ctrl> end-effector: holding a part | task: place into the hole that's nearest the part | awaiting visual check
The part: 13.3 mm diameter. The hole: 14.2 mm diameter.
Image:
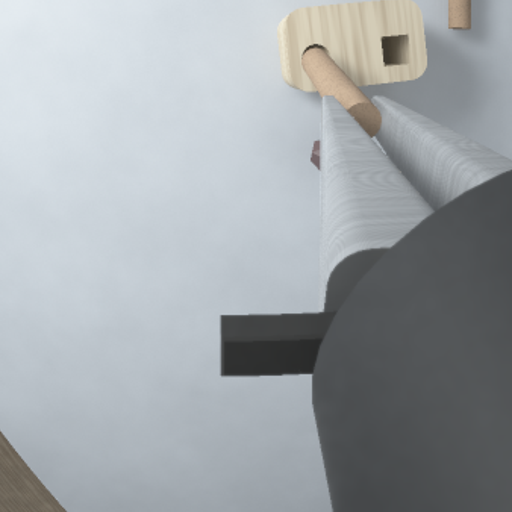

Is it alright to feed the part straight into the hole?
No. Tilt the part's rear end 14° toward the top of the picture, pivoting on its tip. Shift the part 1 mm to the right and 1 mm toward the top of the picture. Then slide it straight in.
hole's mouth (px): (316, 58)
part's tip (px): (315, 61)
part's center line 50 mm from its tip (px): (337, 90)
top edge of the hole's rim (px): (316, 44)
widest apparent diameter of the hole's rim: 30 px
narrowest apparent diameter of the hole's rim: 29 px
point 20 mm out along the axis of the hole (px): (324, 58)
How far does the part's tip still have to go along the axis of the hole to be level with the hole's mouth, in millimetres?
Can't tell exactly from nearly end-on: roughly 0 to 21 mm. A look from the side would settle it.
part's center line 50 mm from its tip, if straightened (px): (337, 60)
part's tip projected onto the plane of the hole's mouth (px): (314, 61)
